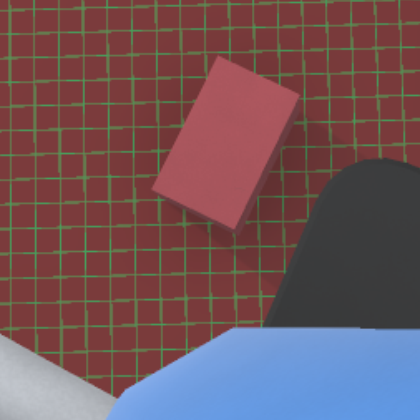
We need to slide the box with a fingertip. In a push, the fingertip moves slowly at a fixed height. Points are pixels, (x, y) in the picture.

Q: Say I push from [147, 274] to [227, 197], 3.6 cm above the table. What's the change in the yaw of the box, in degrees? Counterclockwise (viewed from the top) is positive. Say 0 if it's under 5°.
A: 10
